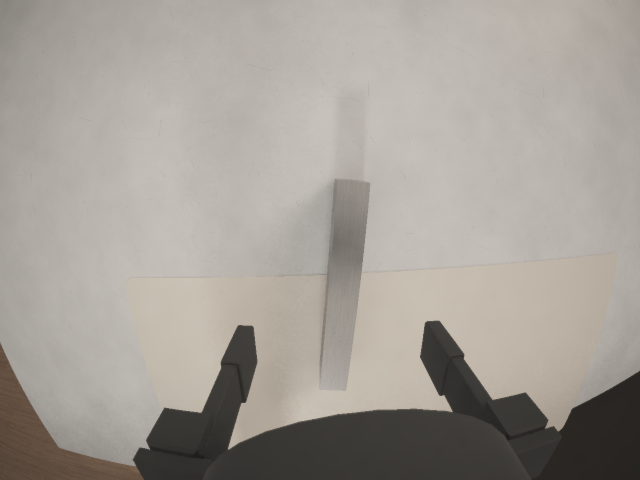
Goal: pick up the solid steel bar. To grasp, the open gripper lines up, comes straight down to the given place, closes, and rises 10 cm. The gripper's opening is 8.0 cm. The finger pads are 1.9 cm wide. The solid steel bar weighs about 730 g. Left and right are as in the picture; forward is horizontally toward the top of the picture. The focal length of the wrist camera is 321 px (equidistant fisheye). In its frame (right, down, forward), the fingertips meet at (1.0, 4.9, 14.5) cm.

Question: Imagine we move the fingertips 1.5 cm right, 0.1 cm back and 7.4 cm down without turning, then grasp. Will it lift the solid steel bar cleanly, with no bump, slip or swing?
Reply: Yes

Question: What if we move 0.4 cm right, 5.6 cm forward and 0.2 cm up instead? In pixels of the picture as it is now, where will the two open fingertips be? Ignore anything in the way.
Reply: (255, 230) and (443, 228)

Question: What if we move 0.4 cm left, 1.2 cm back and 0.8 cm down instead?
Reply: (252, 355) and (407, 352)

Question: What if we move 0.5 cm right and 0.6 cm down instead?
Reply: (268, 338) and (428, 333)

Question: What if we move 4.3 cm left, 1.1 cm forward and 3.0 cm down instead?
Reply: (190, 296) and (331, 297)

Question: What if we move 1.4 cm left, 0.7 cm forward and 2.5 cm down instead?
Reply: (237, 309) and (385, 307)

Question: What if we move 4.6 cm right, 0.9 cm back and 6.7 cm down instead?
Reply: (342, 304) and (453, 299)

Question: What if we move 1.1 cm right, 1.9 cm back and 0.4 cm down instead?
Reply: (280, 372) and (433, 365)
